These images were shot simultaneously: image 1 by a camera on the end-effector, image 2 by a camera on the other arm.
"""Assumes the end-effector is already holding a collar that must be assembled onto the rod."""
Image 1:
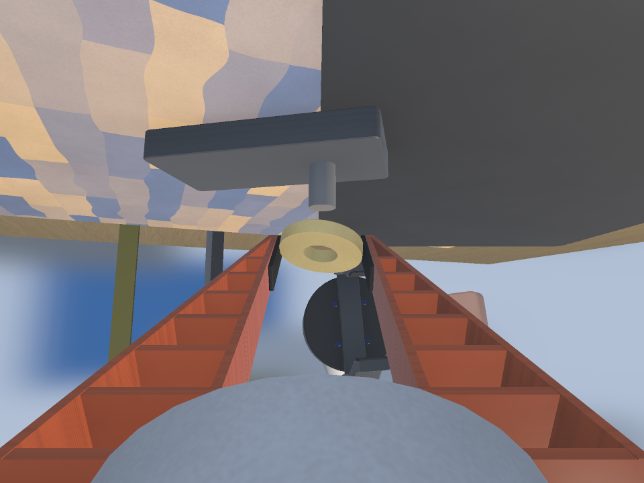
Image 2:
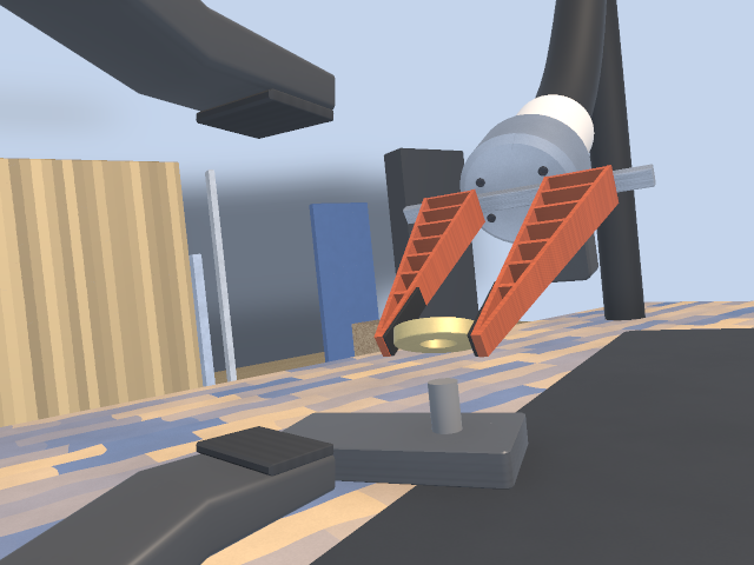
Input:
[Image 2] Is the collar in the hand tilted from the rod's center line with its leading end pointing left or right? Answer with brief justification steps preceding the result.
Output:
Leading end at (438, 343)
10 mm back along its center line: (437, 318)
If it were straight, that would be at (435, 317)
The difference has a component of 1.5 px right
At about 2.63 px/mm, that's 1.5 / 2.63 = 0.6 mm
Its back end leans asin(0.6 / 10) = 3° that way, so its leading end points left
So: Left
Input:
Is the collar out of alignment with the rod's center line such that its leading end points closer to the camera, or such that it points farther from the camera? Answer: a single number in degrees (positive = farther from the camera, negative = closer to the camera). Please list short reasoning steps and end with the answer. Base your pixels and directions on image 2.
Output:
If it were straight, the collar would be seen about 82° from end-on
It's seen about 103° from end-on
Its back end leans 103 - 82 = 21° farther from the camera, so its leading end points closer to the camera
So: -21
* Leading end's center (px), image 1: (322, 241)
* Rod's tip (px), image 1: (322, 208)
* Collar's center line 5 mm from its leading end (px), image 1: (320, 252)
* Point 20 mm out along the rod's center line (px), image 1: (322, 255)
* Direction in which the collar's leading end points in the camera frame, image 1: [0.12, -0.86, 0.50]
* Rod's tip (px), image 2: (442, 381)
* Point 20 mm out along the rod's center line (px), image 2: (437, 329)
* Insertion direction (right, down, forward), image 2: [0.10, 0.99, 0.02]
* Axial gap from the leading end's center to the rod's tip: 14.4 mm
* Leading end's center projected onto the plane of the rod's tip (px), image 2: (442, 381)
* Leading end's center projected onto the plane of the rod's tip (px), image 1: (322, 208)
